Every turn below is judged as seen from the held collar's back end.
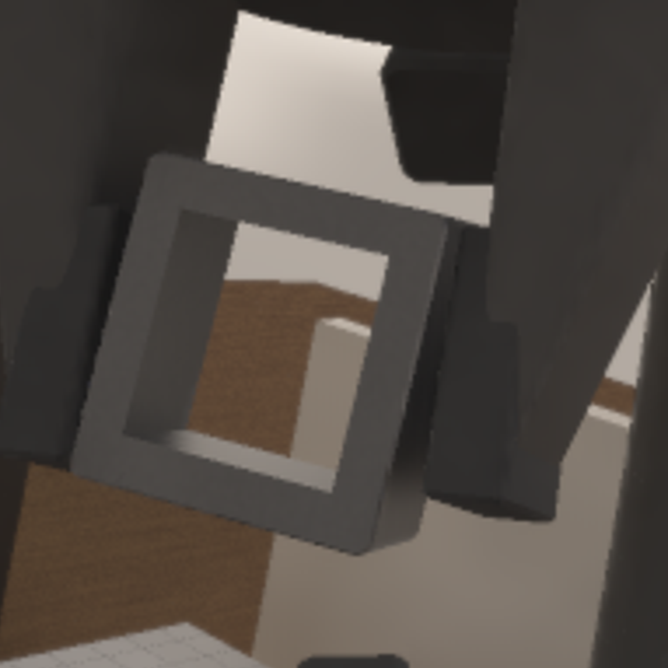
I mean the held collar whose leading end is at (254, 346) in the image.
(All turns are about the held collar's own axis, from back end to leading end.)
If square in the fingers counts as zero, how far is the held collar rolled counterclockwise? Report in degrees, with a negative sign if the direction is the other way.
9
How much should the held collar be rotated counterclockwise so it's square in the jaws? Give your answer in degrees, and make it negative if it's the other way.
-9
